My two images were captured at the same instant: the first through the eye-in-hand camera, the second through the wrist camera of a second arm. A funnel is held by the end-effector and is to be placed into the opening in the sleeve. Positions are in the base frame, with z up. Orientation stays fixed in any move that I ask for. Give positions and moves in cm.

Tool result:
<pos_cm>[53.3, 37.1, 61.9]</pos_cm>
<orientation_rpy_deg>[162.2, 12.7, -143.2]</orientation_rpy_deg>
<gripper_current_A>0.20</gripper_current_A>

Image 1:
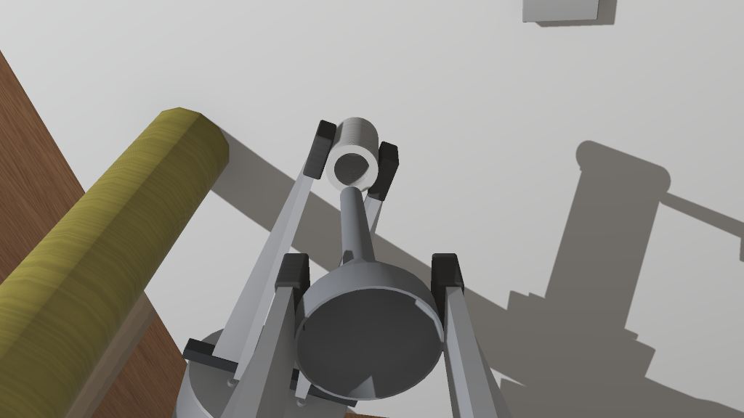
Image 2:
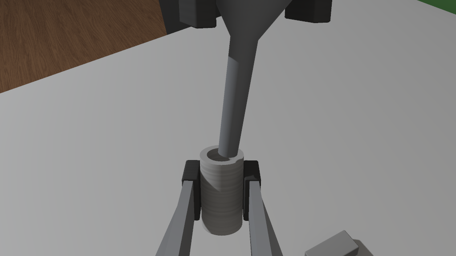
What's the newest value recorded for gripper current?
0.20 A
